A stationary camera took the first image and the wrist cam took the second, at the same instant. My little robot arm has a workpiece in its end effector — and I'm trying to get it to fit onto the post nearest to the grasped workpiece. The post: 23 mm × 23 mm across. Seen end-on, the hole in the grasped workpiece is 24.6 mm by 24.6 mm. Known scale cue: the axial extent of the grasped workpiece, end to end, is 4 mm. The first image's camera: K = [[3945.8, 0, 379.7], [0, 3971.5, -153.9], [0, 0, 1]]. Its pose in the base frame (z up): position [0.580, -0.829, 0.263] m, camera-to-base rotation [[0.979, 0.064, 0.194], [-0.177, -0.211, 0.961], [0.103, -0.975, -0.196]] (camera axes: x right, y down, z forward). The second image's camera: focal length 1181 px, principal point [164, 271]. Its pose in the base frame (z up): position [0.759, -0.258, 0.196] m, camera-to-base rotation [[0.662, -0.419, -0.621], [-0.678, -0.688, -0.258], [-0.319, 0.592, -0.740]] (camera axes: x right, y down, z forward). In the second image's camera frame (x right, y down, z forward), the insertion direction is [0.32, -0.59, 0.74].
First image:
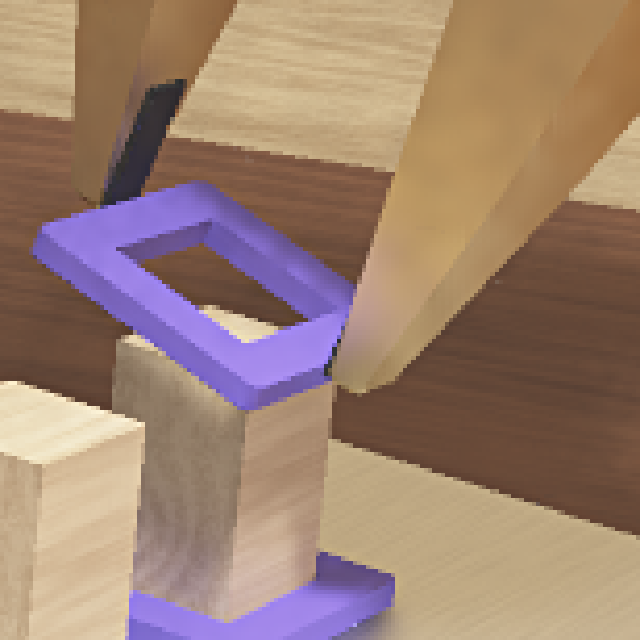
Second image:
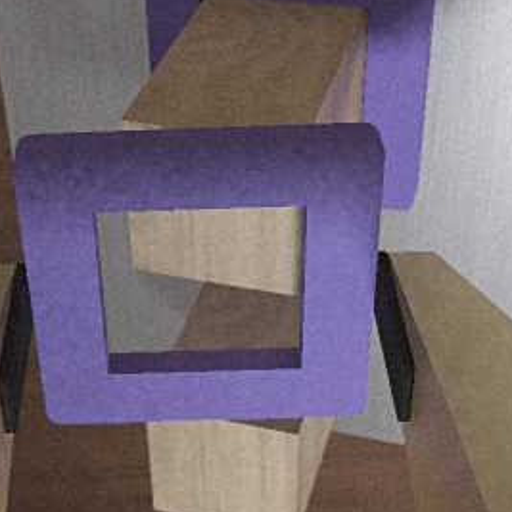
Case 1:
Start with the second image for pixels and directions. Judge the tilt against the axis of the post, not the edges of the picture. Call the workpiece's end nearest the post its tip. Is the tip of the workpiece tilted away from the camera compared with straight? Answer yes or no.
yes
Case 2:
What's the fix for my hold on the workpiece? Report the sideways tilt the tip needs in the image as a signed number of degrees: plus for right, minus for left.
16°
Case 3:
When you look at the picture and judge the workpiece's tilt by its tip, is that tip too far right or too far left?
The tip is too far left.
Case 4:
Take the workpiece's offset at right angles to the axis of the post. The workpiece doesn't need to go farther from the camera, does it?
No, it doesn't.
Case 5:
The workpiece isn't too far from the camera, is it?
Yes, it is.
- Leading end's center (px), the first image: [218, 303]
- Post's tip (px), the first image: [229, 342]
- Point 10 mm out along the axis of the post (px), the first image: [235, 276]
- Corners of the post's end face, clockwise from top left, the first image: [117, 339], [208, 305], [339, 345], [250, 381]
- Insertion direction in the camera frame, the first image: [-0.10, 0.98, 0.20]
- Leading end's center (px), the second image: [201, 274]
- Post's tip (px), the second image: [212, 210]
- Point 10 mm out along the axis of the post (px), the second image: [188, 257]
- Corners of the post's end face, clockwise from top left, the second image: [119, 119], [304, 143], [300, 296], [132, 269]
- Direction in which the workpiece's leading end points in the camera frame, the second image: [0.01, -0.59, 0.80]
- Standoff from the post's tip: 7.0 mm
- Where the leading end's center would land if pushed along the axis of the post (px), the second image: [217, 241]
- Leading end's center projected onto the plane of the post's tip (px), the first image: [213, 350]
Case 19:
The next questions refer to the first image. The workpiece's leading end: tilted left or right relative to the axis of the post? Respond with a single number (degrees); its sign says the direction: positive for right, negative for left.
-16
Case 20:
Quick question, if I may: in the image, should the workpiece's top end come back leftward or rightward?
It should come back 16° leftward.
